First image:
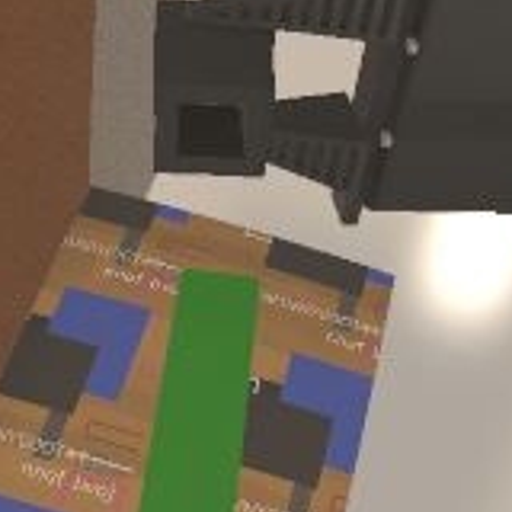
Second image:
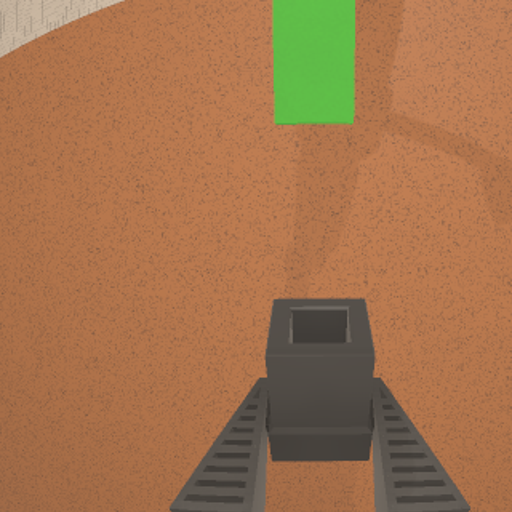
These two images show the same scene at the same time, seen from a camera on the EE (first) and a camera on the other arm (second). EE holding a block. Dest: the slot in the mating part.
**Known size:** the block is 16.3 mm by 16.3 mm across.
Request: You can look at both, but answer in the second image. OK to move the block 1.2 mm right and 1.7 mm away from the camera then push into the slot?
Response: Not yet. Tilt the block's back end 6 deg towards the camera, pivoting on its leading end. Then make that move, and push it straight in.
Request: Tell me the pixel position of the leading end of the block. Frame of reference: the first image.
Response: (219, 297)
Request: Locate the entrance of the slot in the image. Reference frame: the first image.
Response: (212, 133)
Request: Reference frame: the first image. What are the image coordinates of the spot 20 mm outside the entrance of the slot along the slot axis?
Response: (212, 182)
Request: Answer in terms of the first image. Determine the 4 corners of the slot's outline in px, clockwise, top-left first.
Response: (179, 105), (249, 108), (243, 160), (177, 157)
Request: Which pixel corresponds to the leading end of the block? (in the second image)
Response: (314, 123)
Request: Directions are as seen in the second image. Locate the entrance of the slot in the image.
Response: (319, 323)
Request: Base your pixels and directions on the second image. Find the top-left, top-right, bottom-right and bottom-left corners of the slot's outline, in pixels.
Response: (291, 308), (347, 307), (351, 341), (288, 341)
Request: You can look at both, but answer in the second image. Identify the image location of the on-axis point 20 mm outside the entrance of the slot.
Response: (319, 261)
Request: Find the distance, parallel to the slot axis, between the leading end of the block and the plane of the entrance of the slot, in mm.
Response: 56.9 mm
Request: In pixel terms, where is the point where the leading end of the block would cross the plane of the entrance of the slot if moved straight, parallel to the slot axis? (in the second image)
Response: (315, 327)
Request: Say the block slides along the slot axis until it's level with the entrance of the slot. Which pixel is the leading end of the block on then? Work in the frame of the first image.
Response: (218, 137)
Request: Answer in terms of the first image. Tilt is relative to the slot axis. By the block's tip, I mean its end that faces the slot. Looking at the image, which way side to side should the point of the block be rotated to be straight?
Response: Left
